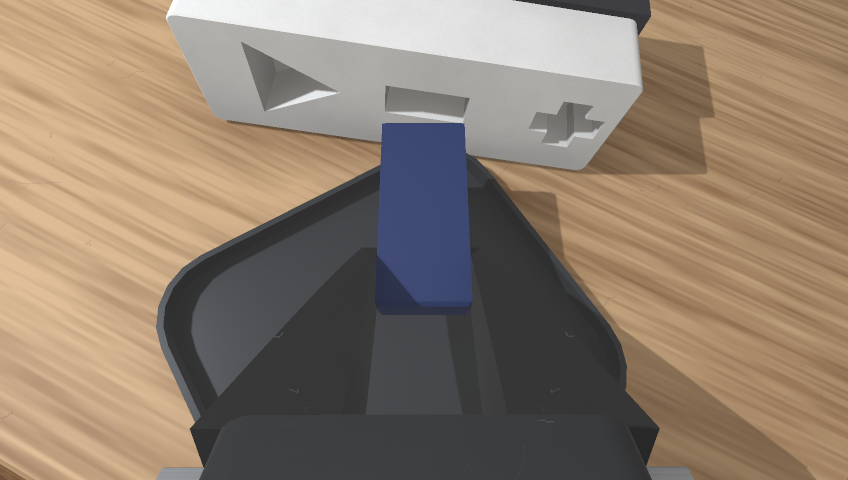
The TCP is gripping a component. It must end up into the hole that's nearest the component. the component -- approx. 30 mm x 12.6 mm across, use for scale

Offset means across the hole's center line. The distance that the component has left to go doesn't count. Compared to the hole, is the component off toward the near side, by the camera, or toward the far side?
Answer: Toward the near side, 11 mm.

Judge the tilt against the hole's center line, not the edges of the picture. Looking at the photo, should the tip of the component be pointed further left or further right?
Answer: It should be pointed further right.

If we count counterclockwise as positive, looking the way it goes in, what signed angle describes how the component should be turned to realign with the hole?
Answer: -5°

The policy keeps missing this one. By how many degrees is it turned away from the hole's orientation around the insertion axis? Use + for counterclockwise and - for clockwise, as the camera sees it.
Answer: 5°
